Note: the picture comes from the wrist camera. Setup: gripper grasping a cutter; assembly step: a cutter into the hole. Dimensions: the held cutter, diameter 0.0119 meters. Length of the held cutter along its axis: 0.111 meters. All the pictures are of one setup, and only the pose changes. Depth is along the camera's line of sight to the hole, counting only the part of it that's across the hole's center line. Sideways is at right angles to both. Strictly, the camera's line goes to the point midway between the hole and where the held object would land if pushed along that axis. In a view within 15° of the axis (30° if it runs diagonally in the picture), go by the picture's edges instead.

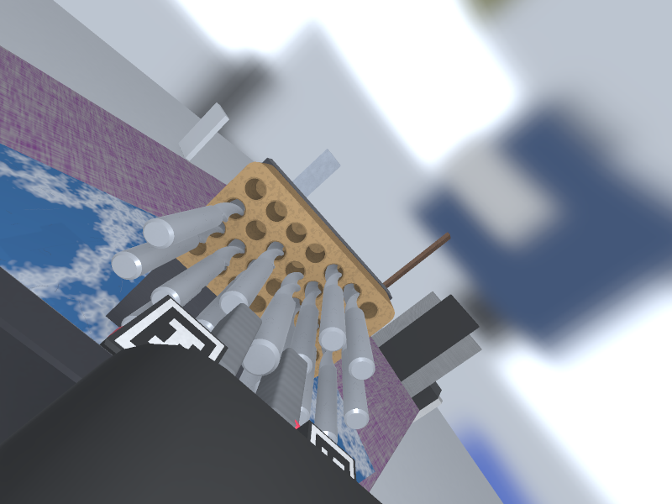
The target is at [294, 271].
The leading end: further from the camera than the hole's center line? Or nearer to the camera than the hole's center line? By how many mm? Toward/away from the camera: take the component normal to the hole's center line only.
1 mm further
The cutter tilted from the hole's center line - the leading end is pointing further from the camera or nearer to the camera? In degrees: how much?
8° further
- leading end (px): [295, 276]
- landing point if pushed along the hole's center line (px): [296, 273]

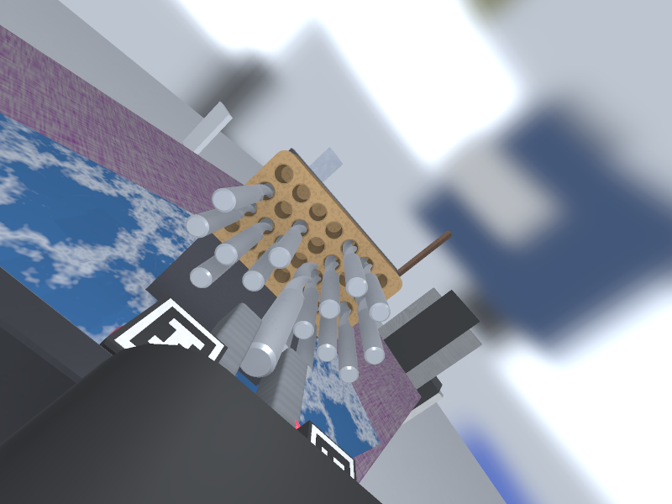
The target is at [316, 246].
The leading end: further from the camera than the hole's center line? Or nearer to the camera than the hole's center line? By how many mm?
4 mm further
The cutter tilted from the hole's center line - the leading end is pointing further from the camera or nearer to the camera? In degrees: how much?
3° further
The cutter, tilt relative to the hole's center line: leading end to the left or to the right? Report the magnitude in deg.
4° right
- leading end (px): [310, 266]
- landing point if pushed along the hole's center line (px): [314, 251]

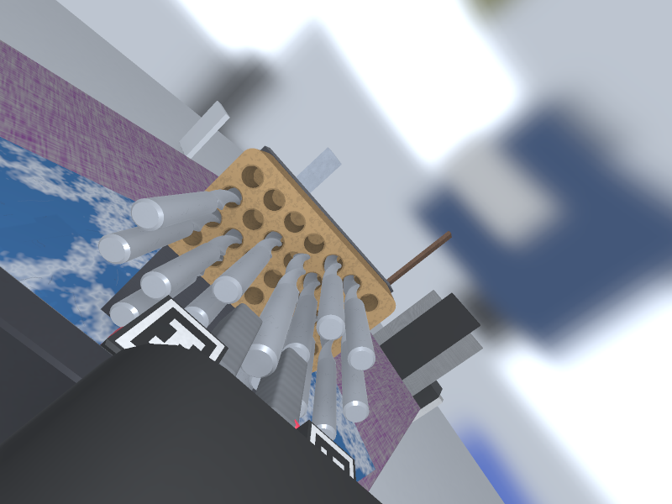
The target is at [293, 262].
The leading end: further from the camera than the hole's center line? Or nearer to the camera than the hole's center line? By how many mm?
7 mm nearer
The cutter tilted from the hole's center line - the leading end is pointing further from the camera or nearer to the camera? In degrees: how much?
0°
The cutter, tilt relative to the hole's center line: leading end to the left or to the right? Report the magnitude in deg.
0°
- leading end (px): [301, 256]
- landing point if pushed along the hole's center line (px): [302, 256]

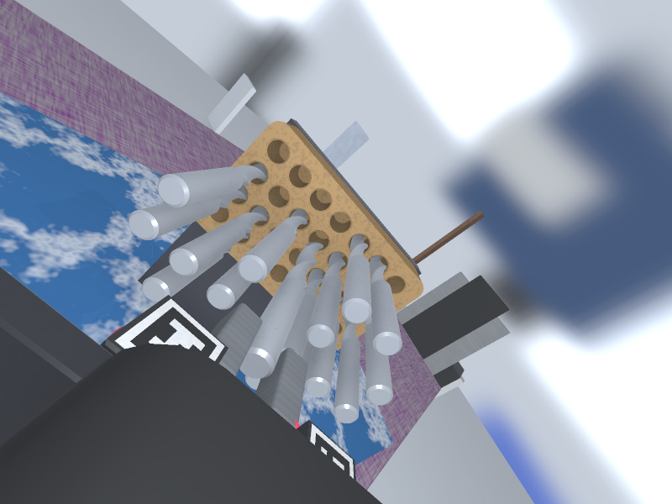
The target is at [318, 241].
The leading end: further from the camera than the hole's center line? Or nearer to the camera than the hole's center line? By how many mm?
3 mm further
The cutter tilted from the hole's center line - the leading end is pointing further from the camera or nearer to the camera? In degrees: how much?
0°
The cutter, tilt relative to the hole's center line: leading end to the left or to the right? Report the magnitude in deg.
0°
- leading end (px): [314, 245]
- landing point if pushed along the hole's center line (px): [315, 244]

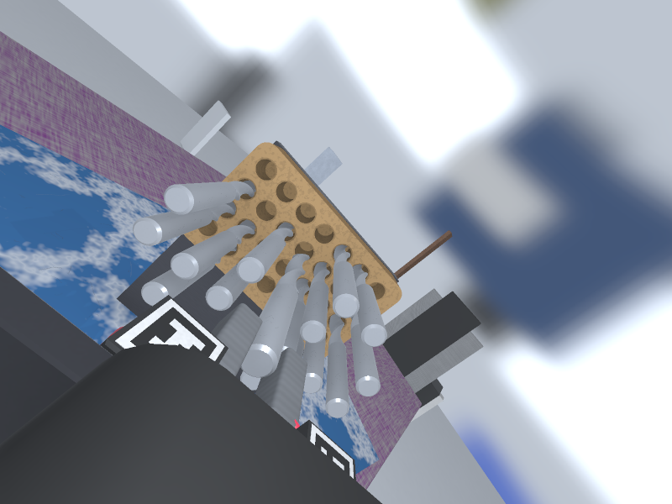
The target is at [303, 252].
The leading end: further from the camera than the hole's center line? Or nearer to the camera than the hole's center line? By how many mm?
1 mm further
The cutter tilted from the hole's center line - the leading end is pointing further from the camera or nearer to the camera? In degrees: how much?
0°
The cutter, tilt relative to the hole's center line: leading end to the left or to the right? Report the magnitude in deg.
0°
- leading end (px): [301, 257]
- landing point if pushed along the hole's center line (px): [303, 252]

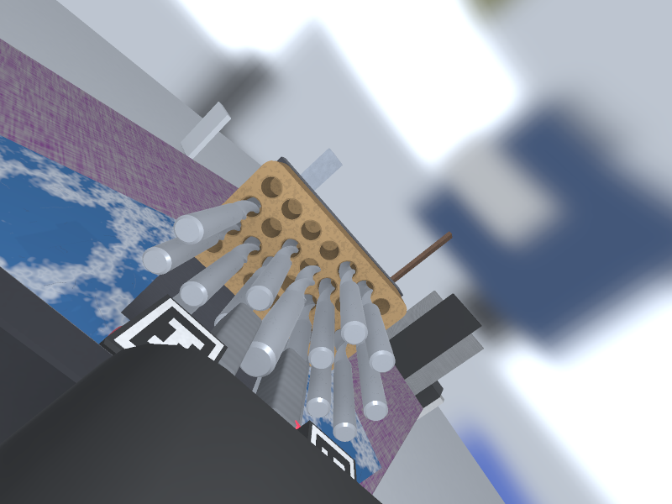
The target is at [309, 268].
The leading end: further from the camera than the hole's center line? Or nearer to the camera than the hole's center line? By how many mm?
3 mm nearer
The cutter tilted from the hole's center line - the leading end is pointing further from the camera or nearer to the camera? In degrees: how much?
4° further
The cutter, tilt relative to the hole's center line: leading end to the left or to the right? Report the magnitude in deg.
5° right
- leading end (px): [312, 269]
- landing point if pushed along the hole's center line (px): [313, 265]
